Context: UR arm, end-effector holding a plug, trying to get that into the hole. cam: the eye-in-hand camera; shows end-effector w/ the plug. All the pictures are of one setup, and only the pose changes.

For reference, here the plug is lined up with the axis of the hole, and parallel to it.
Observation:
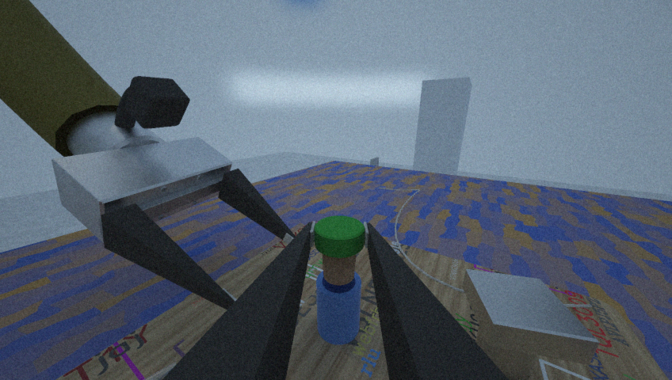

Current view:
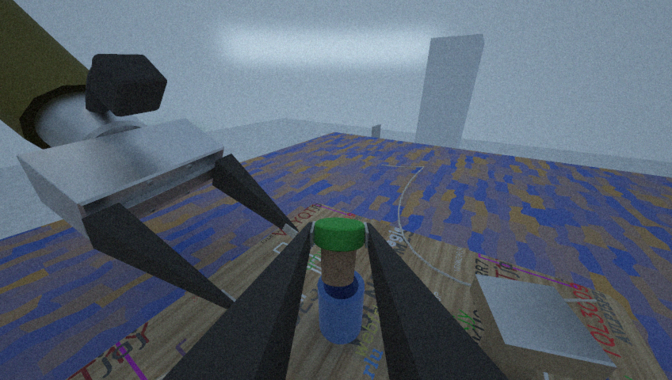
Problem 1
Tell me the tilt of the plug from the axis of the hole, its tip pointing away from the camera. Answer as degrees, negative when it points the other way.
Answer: -21.1
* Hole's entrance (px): (341, 284)
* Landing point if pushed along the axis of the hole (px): (337, 283)
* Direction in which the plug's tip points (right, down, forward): [-0.04, 1.00, 0.08]

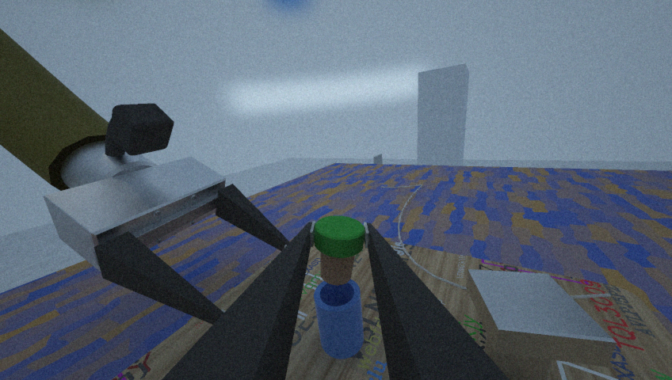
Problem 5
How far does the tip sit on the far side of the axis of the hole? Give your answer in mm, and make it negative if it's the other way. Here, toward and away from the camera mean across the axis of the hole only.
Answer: +6
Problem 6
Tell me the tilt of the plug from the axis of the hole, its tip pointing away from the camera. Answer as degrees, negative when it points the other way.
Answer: +0.9
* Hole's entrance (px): (337, 292)
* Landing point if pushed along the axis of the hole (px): (337, 285)
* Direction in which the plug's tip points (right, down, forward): [-0.07, 0.95, 0.29]

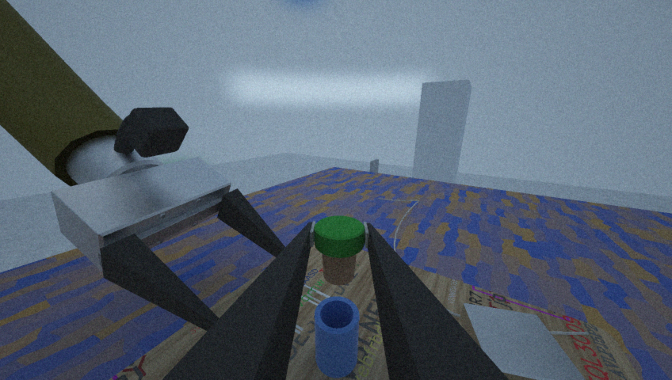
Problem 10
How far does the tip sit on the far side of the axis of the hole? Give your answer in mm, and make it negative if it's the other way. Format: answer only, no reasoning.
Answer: +6
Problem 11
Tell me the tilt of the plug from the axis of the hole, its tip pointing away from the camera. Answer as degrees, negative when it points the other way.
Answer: 0.0
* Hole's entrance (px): (336, 313)
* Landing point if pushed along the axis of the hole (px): (338, 306)
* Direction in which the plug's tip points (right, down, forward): [-0.01, 0.96, 0.29]

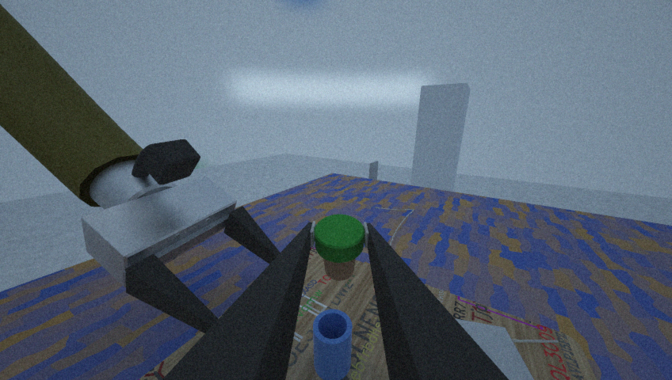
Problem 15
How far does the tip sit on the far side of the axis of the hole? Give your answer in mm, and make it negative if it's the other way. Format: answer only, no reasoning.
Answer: -1
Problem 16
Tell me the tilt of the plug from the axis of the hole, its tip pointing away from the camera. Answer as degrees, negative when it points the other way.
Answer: +13.8
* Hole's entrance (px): (332, 325)
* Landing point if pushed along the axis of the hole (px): (338, 325)
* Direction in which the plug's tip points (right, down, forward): [0.01, 0.86, 0.51]

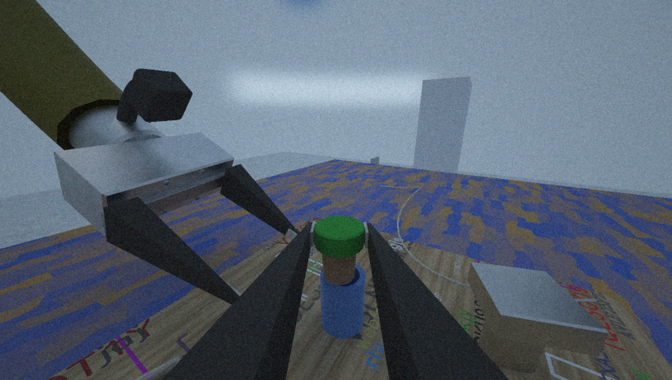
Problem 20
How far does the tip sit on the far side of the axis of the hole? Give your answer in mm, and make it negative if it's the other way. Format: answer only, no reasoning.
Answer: -1
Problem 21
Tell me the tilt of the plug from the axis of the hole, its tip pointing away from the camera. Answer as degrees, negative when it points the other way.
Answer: 0.0
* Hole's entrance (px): (342, 274)
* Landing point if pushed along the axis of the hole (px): (338, 274)
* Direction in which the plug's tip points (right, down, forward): [-0.01, 0.96, 0.29]

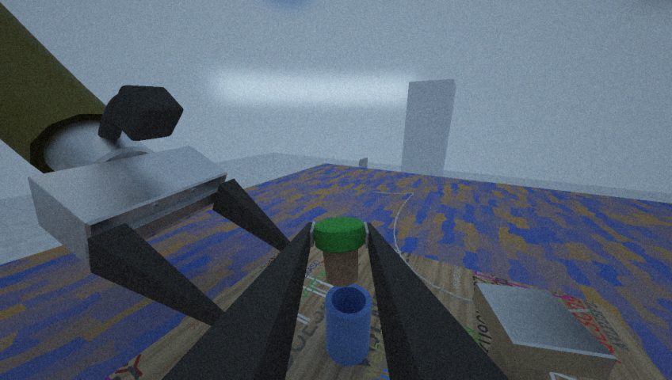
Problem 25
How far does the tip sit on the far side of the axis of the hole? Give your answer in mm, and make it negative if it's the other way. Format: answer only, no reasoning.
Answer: +2
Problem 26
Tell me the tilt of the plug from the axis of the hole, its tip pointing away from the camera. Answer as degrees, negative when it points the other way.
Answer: -10.1
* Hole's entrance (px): (348, 299)
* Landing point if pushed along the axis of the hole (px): (341, 296)
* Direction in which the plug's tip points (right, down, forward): [0.07, 0.99, 0.12]

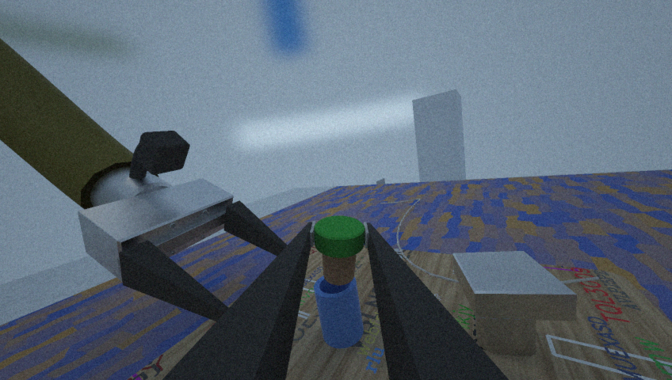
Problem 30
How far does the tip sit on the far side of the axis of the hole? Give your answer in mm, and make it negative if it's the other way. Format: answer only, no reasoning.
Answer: -8
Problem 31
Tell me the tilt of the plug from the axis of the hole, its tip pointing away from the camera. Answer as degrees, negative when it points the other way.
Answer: +8.5
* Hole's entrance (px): (334, 283)
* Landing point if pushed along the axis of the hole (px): (341, 289)
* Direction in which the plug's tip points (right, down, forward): [-0.01, 0.96, 0.29]
